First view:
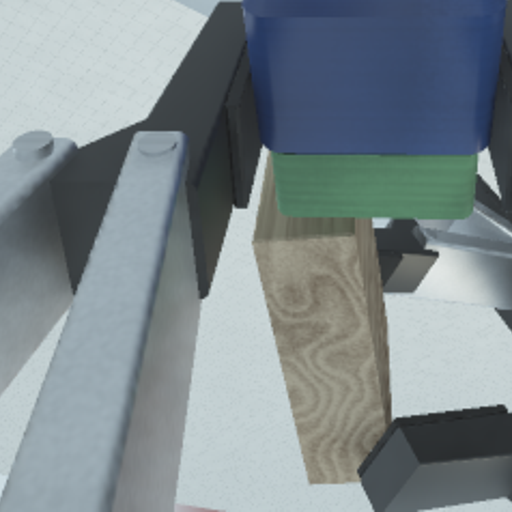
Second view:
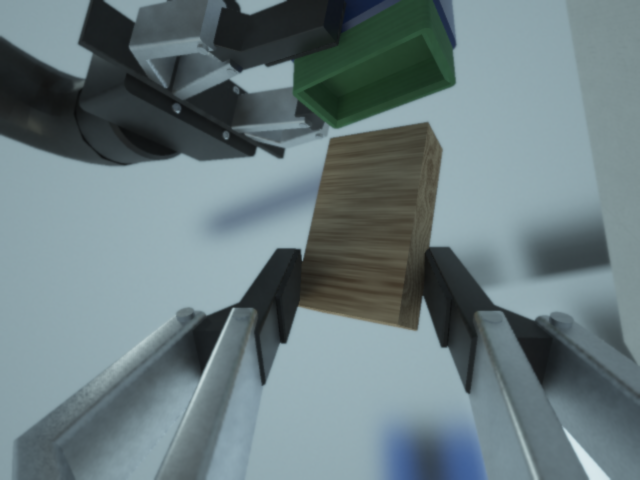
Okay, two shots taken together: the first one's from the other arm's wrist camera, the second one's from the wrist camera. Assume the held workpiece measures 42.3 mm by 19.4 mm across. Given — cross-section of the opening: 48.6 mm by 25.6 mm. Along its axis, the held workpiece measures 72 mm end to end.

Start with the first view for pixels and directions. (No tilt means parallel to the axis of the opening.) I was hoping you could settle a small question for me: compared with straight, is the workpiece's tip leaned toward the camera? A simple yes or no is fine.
No

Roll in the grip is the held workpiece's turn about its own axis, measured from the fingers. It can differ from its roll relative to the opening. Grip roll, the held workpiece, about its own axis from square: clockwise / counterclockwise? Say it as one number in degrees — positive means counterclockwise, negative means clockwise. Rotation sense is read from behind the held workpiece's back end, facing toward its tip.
27

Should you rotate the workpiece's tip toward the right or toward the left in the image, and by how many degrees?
Toward the right, 5°

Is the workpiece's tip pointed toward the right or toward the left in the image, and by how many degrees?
Toward the left, 5°

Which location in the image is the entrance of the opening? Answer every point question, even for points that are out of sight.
(373, 102)

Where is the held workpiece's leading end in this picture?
(309, 165)

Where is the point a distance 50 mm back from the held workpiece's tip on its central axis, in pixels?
(340, 334)

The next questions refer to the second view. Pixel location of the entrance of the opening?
(372, 89)

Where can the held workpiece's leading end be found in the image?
(384, 142)

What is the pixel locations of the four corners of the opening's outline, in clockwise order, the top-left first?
(303, 94), (422, 38), (445, 83), (337, 124)

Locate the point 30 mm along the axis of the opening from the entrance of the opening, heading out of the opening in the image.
(374, 159)

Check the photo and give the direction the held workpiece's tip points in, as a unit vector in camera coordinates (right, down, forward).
[0.20, -0.95, 0.22]

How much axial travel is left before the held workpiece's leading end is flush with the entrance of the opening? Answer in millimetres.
16.3 mm

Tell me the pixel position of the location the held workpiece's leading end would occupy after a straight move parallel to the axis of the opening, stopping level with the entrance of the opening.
(383, 107)

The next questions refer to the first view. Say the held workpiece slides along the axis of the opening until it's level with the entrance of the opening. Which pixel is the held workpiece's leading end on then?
(304, 108)

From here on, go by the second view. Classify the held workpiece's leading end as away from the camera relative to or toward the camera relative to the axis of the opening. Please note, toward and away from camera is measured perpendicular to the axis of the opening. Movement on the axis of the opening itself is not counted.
Away

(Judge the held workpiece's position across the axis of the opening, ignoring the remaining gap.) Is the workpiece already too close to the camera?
No
